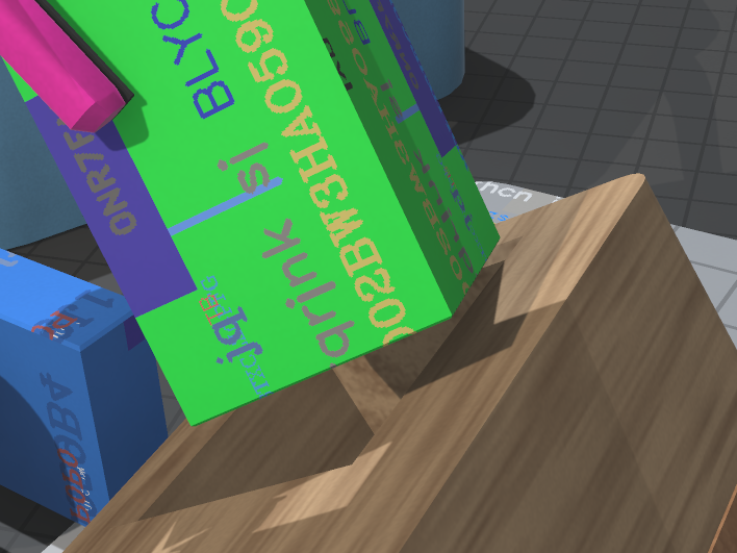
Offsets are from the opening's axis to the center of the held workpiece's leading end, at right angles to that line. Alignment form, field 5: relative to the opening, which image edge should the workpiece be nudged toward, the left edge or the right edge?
Left edge

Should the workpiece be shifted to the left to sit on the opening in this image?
Yes

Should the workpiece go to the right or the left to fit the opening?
It should go to the left.

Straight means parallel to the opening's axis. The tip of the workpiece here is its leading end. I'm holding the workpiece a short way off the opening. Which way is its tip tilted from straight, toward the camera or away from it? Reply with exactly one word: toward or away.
toward

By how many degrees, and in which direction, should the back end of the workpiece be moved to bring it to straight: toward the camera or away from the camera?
8°, toward the camera

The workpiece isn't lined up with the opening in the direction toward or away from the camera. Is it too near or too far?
Too near

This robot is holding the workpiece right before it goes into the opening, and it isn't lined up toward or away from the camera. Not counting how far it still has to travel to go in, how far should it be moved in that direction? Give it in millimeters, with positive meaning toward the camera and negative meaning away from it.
-12 mm

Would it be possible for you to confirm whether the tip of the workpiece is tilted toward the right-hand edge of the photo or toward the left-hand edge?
It is tilted toward the left-hand edge.
